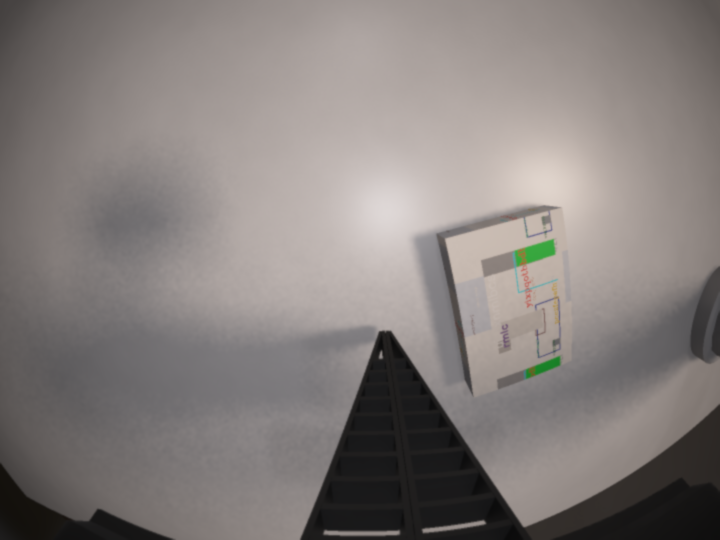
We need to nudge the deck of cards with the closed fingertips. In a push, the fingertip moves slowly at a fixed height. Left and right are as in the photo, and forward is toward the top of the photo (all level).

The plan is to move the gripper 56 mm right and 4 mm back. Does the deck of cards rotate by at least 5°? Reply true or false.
true

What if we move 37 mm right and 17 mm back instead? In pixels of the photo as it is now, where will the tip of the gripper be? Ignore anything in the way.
[455, 366]

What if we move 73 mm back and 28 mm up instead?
[382, 481]

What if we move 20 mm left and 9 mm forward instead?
[343, 321]

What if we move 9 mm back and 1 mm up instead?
[383, 354]

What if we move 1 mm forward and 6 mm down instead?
[383, 331]

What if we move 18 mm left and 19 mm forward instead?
[346, 301]

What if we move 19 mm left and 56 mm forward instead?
[344, 221]
